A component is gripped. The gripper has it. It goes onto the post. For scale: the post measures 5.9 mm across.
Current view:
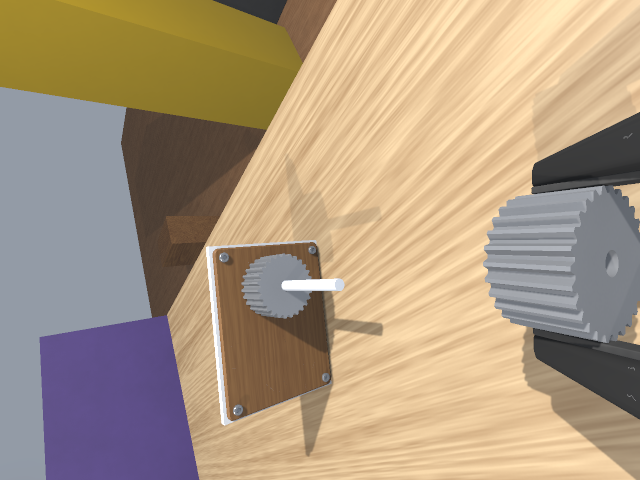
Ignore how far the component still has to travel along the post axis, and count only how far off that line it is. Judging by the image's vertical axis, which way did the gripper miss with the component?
Up
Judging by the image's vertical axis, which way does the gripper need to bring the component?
Down
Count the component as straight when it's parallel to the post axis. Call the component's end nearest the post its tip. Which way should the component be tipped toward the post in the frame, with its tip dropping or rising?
dropping
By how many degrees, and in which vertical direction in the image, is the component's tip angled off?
6° up
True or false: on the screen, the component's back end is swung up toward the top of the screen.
False
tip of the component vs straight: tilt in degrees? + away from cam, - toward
+8°
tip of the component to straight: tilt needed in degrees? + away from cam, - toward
-8°
